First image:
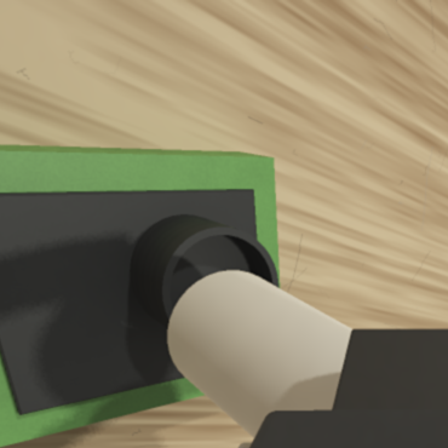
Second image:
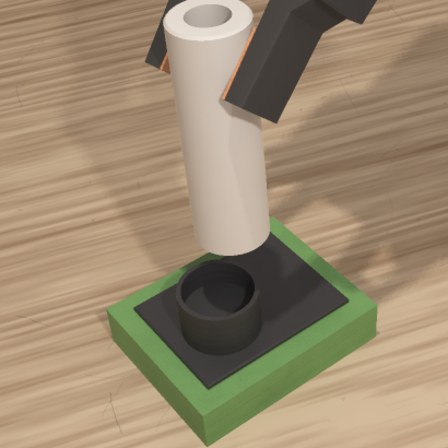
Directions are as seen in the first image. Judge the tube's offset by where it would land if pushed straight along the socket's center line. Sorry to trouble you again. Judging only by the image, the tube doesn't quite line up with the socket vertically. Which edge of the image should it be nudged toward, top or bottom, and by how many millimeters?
Top, 9.3 mm
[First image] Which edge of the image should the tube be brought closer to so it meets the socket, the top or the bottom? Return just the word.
top
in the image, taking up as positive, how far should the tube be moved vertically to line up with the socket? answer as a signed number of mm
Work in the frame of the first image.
+9.3 mm
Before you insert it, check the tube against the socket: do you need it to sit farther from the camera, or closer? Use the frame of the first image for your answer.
Farther
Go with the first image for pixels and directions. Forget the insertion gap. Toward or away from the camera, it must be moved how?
Away from the camera
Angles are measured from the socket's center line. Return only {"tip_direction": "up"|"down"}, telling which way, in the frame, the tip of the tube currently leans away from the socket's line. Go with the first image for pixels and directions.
{"tip_direction": "up"}
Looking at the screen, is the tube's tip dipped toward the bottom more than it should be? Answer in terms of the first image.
No
